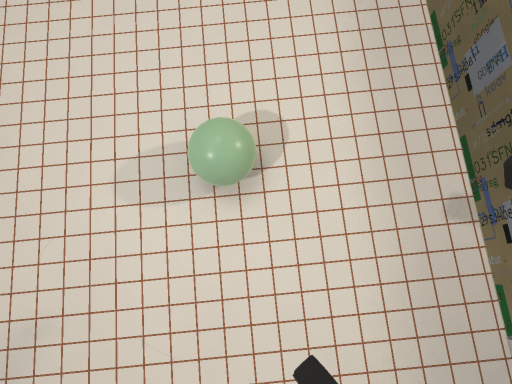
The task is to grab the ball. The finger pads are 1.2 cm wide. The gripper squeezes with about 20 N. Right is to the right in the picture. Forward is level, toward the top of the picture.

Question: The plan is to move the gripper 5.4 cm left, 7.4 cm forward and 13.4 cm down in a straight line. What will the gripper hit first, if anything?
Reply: Nothing
